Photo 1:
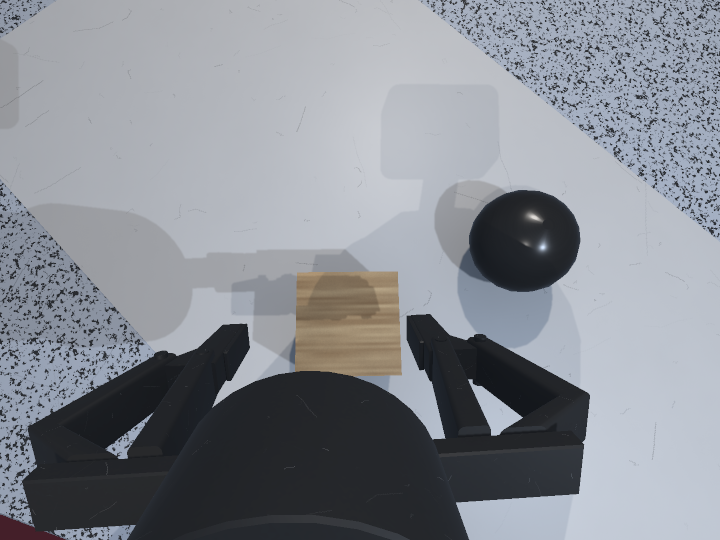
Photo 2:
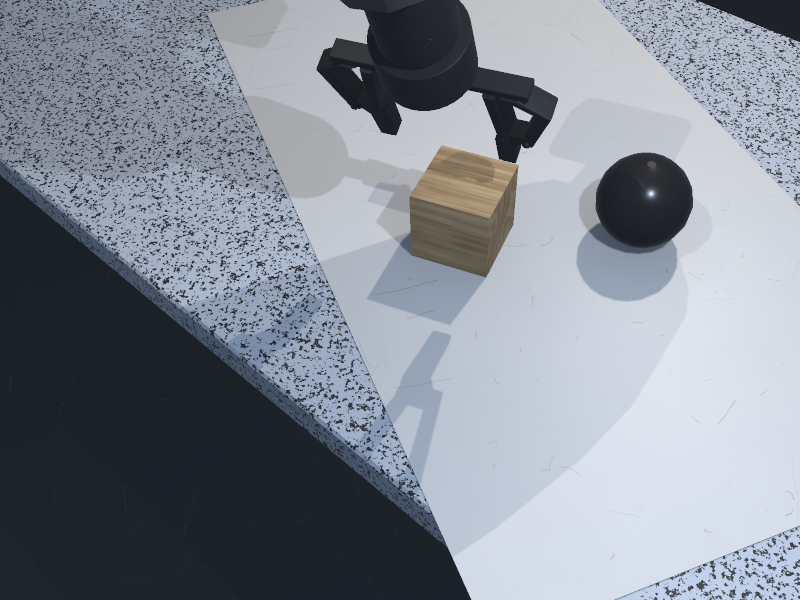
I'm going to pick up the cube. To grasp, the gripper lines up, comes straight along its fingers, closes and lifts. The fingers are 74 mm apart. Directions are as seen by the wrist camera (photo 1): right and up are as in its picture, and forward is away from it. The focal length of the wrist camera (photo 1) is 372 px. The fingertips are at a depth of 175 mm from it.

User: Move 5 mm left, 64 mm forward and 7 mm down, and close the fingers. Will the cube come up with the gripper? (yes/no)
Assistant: no

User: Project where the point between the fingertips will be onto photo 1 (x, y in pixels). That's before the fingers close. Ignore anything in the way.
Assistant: (329, 326)

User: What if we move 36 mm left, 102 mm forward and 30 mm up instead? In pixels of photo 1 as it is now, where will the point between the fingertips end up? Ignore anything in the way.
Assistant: (291, 269)

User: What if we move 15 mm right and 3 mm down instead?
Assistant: (361, 338)
